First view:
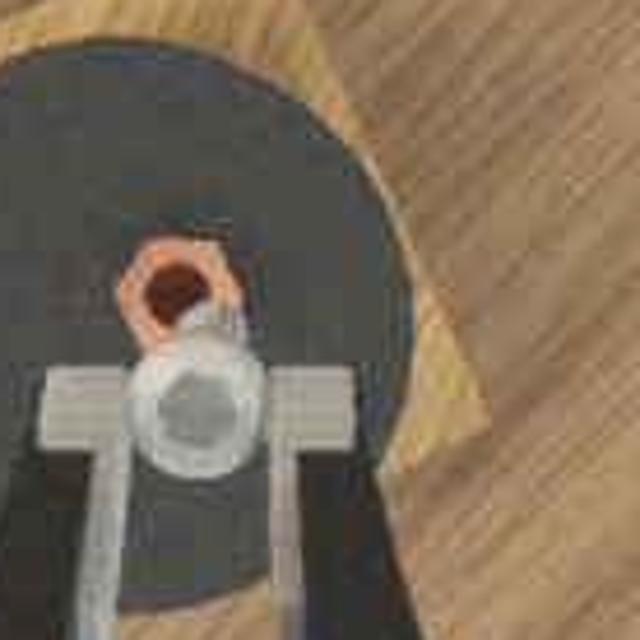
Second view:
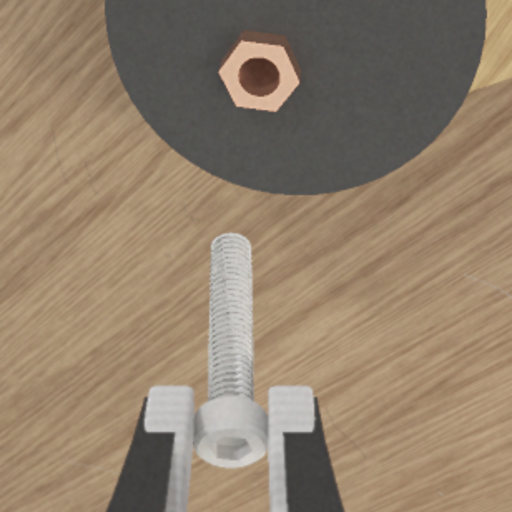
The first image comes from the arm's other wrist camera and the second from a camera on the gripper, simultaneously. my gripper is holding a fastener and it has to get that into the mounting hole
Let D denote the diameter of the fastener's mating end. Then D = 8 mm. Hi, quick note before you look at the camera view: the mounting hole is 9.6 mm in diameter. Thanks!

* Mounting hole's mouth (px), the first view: (178, 295)
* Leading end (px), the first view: (212, 335)
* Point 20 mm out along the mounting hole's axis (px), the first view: (189, 321)
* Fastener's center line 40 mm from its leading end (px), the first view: (200, 394)
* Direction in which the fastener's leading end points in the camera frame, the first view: [0.01, -0.20, 0.98]
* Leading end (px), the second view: (231, 247)
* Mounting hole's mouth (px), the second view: (259, 77)
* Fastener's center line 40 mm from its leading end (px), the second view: (231, 410)
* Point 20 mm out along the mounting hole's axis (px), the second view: (249, 126)
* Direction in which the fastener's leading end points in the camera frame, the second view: [-0.01, -0.80, 0.60]
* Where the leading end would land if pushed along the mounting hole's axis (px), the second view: (259, 96)
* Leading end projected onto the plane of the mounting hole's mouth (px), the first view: (176, 262)
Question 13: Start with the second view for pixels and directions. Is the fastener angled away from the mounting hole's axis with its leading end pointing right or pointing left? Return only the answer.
Left
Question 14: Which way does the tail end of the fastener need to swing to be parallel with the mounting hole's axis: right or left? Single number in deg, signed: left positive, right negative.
7
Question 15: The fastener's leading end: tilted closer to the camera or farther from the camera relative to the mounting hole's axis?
Closer
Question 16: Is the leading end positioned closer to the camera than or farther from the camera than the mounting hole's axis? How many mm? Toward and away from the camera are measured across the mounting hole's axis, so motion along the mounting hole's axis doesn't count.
Farther, 4.7 mm
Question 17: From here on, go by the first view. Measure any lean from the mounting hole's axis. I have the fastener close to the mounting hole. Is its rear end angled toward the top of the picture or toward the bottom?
Top
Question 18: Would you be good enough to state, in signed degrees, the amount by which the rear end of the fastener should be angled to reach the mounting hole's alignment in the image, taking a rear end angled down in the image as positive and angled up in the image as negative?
+3°
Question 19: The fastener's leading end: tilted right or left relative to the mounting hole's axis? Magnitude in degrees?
Right, 7 degrees
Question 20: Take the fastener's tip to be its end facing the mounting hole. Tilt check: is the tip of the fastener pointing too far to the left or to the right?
right
